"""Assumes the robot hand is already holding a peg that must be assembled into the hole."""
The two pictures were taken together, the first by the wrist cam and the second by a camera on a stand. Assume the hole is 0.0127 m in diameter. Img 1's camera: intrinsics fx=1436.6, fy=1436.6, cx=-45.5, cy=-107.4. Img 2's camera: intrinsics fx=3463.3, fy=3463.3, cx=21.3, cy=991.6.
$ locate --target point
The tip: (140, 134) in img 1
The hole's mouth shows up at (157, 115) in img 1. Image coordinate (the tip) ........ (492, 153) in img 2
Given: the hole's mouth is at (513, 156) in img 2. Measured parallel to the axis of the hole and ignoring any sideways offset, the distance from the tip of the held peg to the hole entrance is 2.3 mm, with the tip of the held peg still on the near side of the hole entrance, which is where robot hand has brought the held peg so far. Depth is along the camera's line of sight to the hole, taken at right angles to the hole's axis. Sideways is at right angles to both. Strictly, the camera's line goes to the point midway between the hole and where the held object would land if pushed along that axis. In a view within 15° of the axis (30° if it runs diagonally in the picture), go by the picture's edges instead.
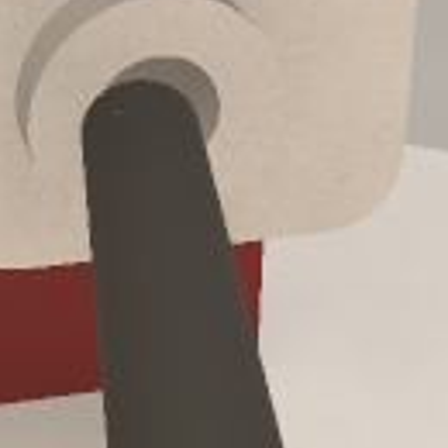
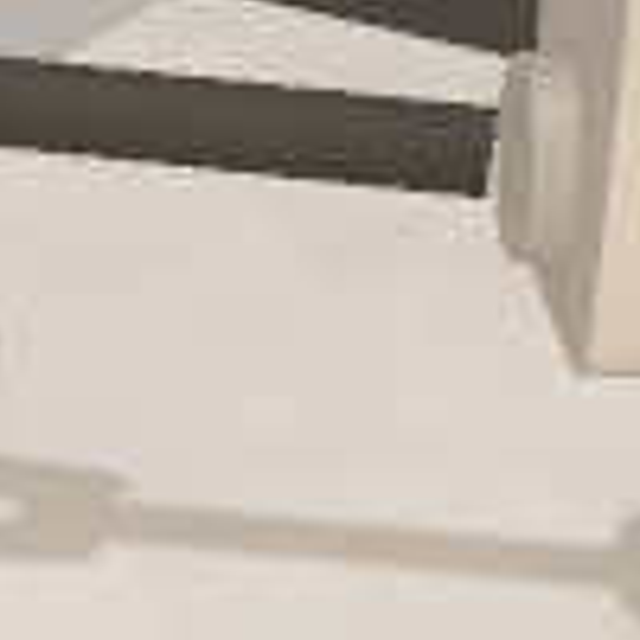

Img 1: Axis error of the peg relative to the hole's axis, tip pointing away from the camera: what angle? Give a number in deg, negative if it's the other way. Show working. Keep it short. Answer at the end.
Tip at (140, 134)
30 mm back along its center line: (171, 316)
If it were straight, that would be at (255, 321)
The difference has a component of 42.5 px nearer to the camera
At about 10.72 px/mm, that's 42.5 / 10.72 = 4.0 mm
Its tail end leans asin(4.0 / 30) = 8° that way, so its tip points further from the camera
Final answer: +8

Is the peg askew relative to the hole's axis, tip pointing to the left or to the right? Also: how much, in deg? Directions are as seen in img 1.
10° right
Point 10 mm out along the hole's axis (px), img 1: (190, 166)
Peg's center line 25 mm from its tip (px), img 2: (294, 132)
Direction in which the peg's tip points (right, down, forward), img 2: [0.99, 0.13, -0.11]
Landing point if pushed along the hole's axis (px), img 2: (510, 153)
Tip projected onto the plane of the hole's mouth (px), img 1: (133, 122)
